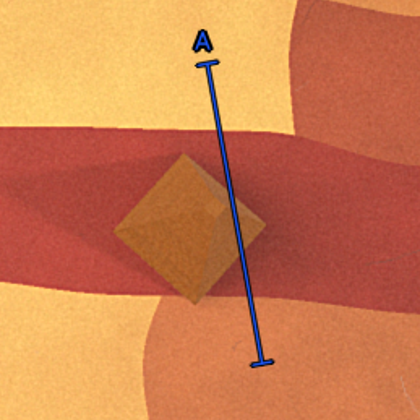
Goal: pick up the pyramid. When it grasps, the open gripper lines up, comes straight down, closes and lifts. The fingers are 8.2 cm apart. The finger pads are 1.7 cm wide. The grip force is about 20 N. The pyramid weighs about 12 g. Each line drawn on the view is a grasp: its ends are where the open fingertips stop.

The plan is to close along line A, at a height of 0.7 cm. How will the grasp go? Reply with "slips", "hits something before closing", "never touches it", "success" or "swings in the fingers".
slips
